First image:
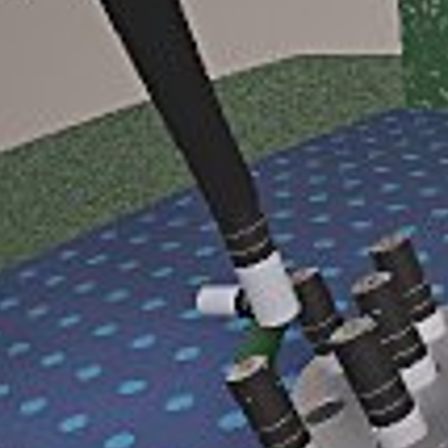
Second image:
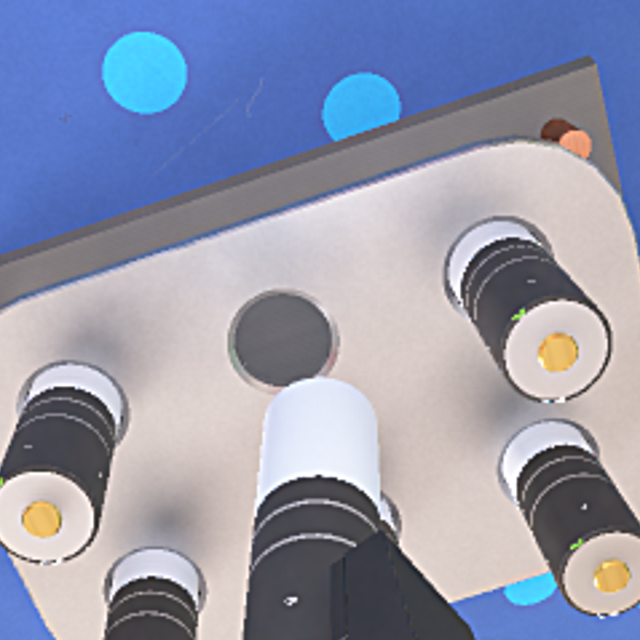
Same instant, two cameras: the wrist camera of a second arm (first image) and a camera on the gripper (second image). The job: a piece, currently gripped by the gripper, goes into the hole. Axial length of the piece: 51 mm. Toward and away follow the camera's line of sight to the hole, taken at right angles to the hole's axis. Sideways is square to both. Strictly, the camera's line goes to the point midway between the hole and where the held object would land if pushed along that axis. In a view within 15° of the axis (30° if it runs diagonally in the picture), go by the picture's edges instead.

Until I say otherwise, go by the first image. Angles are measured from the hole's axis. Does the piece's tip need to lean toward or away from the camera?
It needs to lean toward the camera.
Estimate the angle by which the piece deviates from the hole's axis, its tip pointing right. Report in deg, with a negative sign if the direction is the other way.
-3
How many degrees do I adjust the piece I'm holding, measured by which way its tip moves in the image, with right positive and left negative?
3°
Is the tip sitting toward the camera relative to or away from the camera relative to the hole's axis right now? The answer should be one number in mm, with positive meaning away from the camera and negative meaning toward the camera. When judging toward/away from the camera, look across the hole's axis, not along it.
2.9
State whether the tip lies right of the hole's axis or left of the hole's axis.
Right
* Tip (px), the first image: (279, 315)
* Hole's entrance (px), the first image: (323, 410)
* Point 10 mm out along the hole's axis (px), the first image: (309, 384)
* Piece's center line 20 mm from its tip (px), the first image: (257, 261)
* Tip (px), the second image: (320, 425)
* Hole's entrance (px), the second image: (283, 343)
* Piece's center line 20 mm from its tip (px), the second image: (318, 517)
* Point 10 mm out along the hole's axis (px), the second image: (286, 366)
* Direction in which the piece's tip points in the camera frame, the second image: [0.00, -0.59, 0.81]
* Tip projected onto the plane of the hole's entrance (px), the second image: (304, 337)
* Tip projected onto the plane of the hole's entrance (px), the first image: (325, 405)
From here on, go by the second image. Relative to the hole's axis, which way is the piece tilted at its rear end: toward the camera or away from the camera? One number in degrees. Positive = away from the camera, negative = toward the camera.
8
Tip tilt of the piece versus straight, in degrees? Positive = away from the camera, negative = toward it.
-8°
